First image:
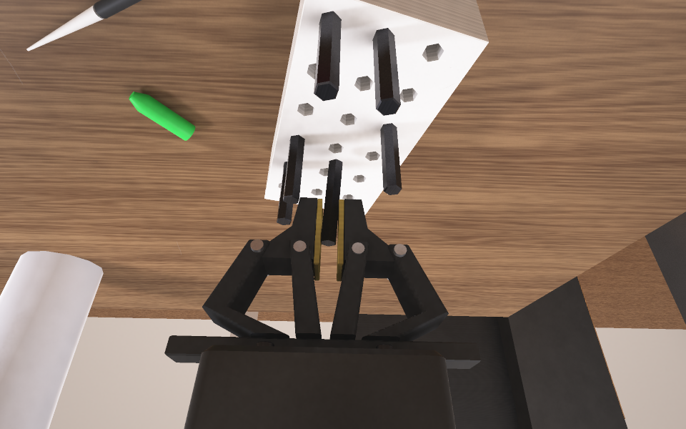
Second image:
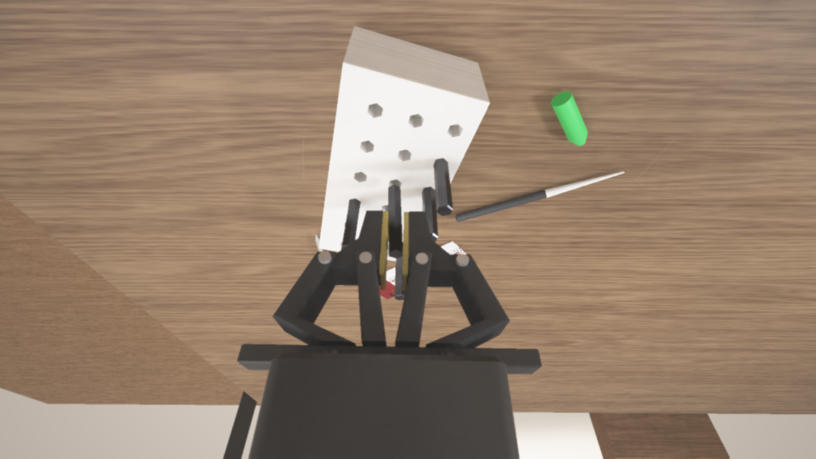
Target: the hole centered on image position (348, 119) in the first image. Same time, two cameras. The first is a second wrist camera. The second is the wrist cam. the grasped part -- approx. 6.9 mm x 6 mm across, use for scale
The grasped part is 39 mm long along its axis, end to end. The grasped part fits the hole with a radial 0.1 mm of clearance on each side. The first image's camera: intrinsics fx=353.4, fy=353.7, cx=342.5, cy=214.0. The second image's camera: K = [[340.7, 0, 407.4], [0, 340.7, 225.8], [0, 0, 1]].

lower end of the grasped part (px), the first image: (335, 163)
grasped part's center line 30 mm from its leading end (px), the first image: (330, 222)
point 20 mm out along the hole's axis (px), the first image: (348, 158)
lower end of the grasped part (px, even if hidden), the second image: (394, 189)
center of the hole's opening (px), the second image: (386, 209)
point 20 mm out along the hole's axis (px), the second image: (385, 237)
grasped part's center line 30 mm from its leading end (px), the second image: (395, 236)
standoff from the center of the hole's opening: 6.3 mm
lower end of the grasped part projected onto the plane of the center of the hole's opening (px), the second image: (394, 180)
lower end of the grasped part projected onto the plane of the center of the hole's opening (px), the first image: (336, 152)
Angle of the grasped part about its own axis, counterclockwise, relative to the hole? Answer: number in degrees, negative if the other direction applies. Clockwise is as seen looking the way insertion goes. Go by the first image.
14.2
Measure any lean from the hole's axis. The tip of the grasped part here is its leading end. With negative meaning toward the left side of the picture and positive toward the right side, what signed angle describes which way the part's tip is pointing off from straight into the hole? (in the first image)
+3.0°
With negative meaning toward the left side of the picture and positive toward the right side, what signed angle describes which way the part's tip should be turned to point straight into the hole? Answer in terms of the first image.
-3.0°
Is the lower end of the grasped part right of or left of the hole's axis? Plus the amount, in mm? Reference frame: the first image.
left, 4.9 mm
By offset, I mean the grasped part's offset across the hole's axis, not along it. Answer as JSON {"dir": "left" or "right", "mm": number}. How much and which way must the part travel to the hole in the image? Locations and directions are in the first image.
{"dir": "right", "mm": 4.9}
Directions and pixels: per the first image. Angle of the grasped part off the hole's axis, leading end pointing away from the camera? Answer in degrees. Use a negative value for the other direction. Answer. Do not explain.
-0.5
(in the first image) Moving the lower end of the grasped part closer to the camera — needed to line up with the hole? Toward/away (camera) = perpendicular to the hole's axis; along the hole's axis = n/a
yes
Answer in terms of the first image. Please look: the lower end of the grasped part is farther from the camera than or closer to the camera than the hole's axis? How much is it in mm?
farther, 20.3 mm
